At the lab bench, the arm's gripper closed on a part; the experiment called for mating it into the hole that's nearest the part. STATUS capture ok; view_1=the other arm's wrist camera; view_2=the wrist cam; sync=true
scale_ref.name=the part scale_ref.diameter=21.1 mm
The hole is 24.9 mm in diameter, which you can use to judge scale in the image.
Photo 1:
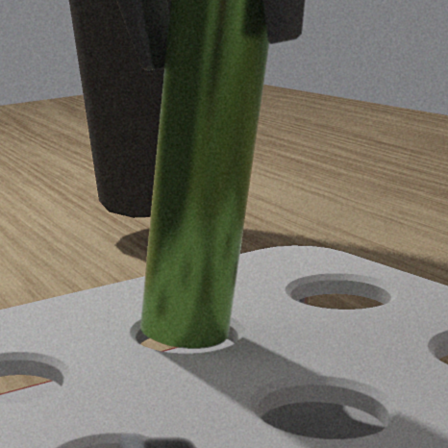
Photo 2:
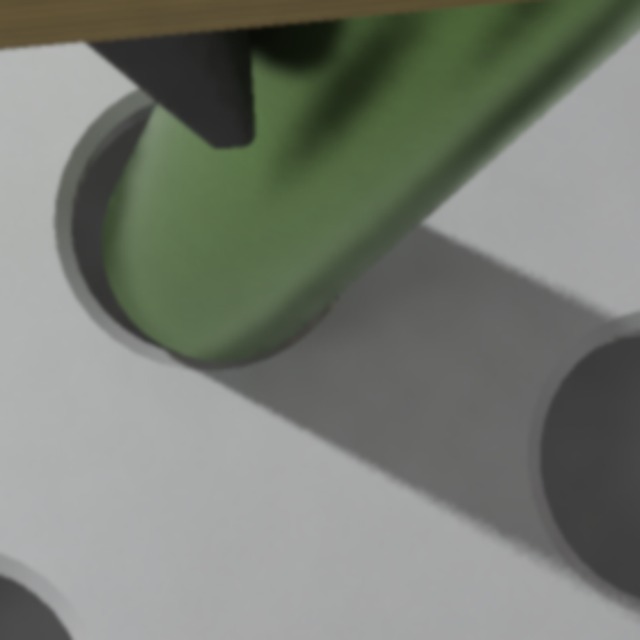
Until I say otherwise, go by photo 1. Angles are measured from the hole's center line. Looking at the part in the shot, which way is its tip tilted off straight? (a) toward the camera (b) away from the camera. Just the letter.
b

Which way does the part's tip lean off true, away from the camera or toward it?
Away

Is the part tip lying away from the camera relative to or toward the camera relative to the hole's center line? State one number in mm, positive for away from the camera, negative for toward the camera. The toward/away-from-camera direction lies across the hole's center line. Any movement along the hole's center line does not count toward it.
-2.8

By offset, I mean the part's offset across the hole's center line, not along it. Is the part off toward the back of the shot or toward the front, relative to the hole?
Toward the front

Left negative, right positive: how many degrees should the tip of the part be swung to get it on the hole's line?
7°

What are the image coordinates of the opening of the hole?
[186, 330]

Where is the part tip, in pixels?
[184, 329]

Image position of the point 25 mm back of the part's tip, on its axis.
[195, 232]

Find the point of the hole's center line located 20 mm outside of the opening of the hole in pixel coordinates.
[185, 253]

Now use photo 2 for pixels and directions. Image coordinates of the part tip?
[219, 243]

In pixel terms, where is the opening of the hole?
[208, 217]

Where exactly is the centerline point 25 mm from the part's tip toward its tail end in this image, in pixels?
[278, 167]

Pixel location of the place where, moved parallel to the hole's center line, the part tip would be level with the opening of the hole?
[218, 247]

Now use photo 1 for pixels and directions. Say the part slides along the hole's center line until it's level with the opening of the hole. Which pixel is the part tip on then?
[184, 334]

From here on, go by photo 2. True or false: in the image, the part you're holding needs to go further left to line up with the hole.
True

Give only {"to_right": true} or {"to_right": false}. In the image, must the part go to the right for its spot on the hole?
{"to_right": false}

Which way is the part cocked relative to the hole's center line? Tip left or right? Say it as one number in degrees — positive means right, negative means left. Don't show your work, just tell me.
-7

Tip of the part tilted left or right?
Left
